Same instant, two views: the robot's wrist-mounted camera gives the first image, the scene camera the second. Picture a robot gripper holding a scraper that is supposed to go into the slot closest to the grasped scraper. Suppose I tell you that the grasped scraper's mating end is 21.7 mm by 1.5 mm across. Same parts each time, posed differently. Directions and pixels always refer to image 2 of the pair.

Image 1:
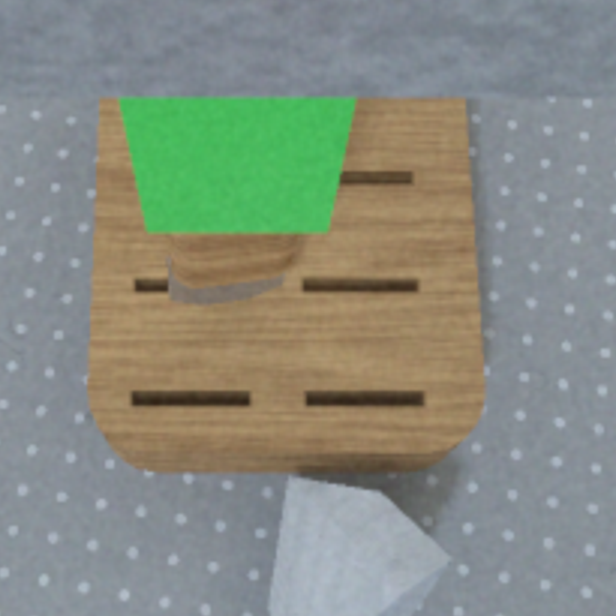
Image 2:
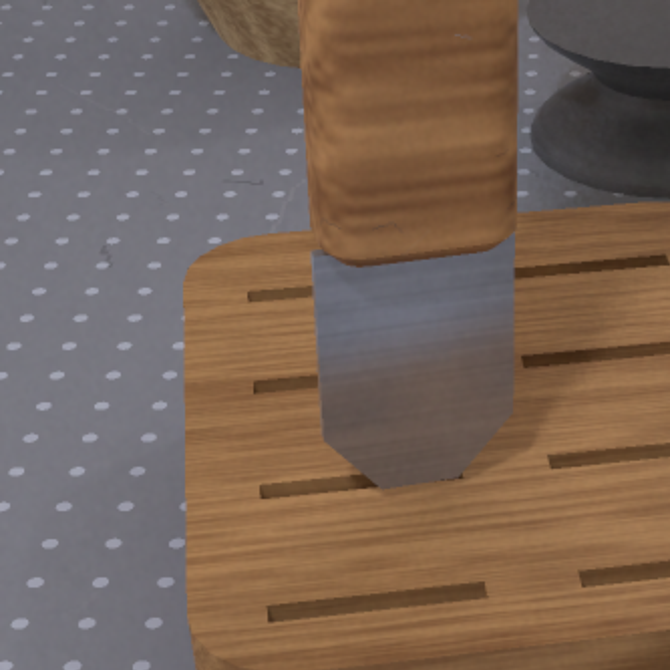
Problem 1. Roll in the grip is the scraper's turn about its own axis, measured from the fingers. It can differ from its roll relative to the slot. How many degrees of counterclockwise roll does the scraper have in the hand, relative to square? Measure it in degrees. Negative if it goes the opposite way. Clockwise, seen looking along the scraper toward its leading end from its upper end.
8.7
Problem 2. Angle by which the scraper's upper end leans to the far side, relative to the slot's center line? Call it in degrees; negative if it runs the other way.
0.2
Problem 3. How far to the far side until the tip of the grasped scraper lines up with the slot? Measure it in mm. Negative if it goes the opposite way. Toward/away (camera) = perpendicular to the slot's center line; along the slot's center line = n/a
3.4
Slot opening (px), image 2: (361,481)
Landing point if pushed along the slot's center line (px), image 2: (420,493)

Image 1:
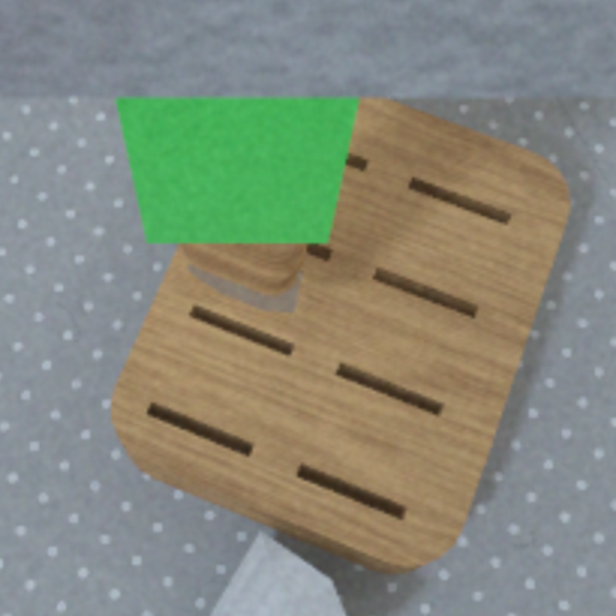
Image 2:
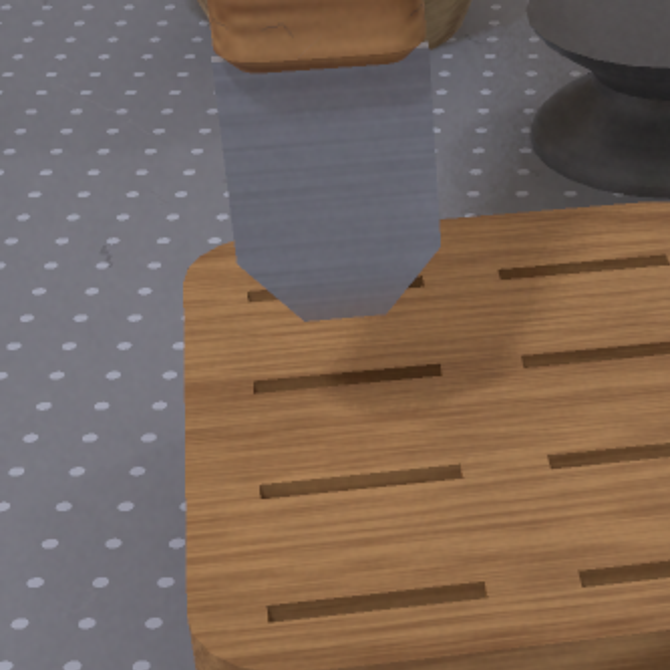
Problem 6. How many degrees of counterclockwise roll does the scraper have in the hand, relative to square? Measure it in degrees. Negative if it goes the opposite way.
-22.3
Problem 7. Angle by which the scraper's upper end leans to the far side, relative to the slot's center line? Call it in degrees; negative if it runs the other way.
0.0
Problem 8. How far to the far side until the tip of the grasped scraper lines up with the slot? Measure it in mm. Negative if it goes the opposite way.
-0.5
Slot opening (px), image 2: (361,481)
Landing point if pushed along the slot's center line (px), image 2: (360,479)
